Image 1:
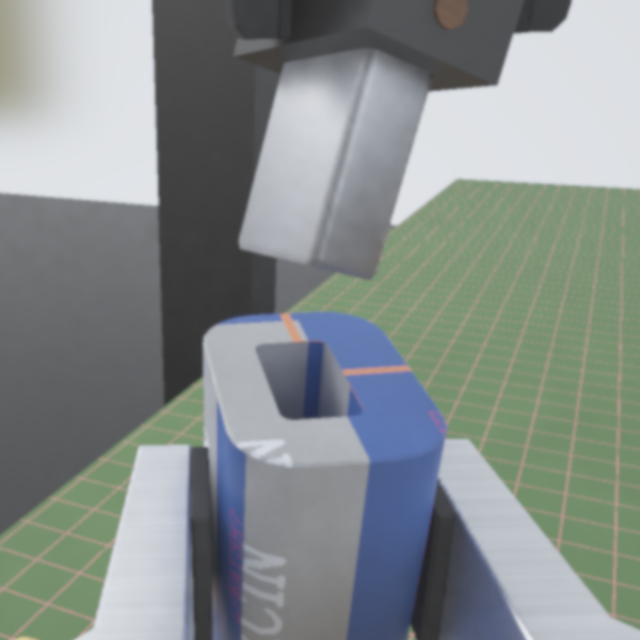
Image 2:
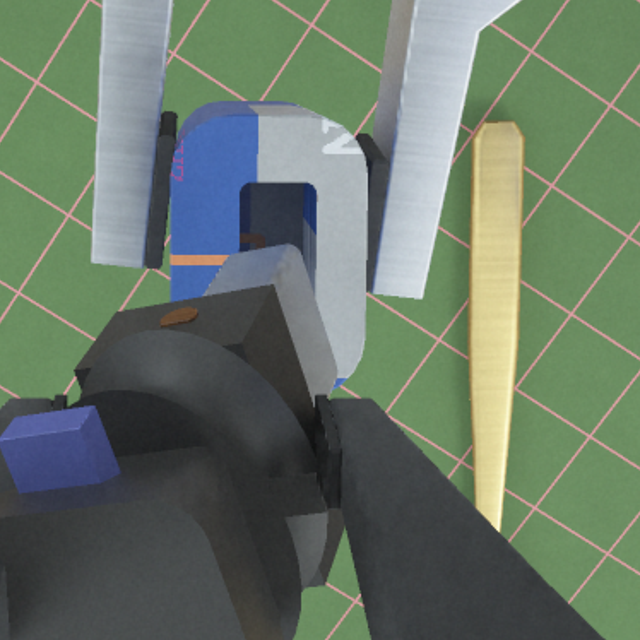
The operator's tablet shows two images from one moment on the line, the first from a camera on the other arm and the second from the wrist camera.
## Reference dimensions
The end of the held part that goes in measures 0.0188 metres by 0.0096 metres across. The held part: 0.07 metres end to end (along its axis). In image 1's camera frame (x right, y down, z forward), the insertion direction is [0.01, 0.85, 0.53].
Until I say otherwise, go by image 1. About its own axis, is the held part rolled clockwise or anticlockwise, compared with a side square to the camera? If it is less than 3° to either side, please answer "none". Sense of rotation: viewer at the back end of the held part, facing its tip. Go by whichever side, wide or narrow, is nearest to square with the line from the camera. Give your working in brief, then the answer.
Across its tip, its midline runs from [270, 255] to [331, 271]
Square to the camera, that would run from [265, 254] to [338, 273]
So it's rolled about 33° anticlockwise
Answer: Anticlockwise
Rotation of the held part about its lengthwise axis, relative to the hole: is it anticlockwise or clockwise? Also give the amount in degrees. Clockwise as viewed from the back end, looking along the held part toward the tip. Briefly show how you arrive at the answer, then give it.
Across its tip, its midline runs from [270, 255] to [331, 271]
Matched to the hole, that would run from [266, 254] to [336, 272]
So it's rolled about 16° anticlockwise
Answer: 16° anticlockwise
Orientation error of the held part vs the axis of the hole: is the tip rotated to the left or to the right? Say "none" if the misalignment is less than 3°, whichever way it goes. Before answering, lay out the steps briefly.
Tip at [301, 263]
20 mm back along its center line: [347, 95]
If it were straight, that would be at [312, 90]
The difference has a component of 35.4 px to the right
At about 8.94 px/mm, that's 35.4 / 8.94 = 4.0 mm
Its back end leans asin(4.0 / 20) = 12° that way, so its tip points to the left
Answer: Left
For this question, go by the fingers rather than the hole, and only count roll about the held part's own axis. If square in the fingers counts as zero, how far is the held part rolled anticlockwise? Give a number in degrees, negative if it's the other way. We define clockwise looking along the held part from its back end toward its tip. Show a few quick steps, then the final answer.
Across its tip, its midline runs from [270, 255] to [331, 271]
Square in the fingers, that would run from [266, 254] to [336, 272]
So it's rolled about 19° anticlockwise
Answer: 19
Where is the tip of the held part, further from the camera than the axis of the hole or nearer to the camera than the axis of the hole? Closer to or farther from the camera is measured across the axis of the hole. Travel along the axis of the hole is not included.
Further
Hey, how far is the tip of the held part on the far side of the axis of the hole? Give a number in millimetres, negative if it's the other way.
5.3
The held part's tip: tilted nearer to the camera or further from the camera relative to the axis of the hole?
Nearer
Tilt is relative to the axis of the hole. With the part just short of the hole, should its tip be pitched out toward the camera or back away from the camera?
Back away from the camera
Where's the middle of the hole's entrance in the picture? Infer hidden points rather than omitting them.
[305, 377]
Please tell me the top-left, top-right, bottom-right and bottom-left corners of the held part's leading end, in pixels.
[236, 247], [310, 265], [374, 282], [294, 262]
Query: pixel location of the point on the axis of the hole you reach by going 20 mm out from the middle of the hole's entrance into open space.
[316, 221]
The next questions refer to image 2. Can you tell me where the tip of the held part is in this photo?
[283, 315]
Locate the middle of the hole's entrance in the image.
[277, 256]
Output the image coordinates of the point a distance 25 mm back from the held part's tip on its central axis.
[228, 423]
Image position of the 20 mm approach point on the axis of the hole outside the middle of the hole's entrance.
[287, 279]
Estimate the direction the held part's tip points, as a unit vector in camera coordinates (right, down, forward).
[0.27, -0.42, 0.87]
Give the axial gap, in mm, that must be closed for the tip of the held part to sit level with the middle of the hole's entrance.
12.8 mm
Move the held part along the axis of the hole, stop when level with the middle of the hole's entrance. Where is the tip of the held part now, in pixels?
[277, 298]
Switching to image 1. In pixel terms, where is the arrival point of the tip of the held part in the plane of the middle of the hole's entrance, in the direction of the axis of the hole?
[295, 356]
